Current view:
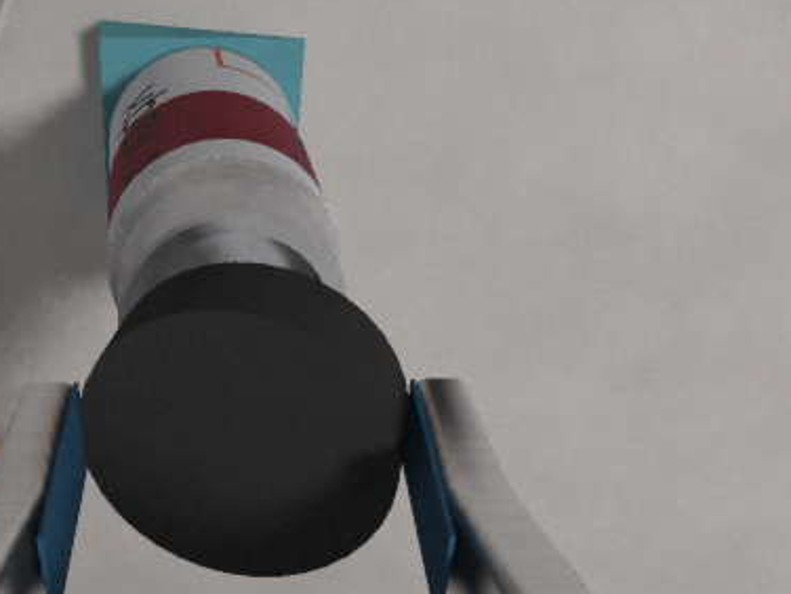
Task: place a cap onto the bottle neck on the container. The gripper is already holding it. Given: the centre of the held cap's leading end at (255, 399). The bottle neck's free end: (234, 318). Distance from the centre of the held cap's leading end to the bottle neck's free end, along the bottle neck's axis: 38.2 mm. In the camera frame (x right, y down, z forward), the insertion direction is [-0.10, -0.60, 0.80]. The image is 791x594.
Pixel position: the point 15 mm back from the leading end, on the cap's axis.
(235, 451)
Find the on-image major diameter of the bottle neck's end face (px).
222 px
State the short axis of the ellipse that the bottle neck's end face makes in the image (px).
187 px
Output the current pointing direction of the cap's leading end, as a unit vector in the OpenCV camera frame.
[0.22, -0.55, 0.80]
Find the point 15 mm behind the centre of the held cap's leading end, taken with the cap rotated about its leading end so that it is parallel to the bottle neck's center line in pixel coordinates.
(266, 455)
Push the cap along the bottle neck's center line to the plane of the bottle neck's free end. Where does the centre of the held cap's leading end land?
(234, 285)
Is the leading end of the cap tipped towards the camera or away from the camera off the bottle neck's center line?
away
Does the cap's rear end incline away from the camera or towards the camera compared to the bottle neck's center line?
towards
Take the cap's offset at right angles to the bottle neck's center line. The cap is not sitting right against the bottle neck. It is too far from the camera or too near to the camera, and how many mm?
Too near to the camera, by 8 mm.
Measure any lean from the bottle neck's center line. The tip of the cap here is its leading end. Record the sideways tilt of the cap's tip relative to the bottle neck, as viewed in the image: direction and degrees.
Right, 18°
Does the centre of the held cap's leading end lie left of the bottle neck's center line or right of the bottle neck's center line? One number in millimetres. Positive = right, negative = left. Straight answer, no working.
1
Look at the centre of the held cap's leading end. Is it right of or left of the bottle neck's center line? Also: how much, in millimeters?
right, 1 mm
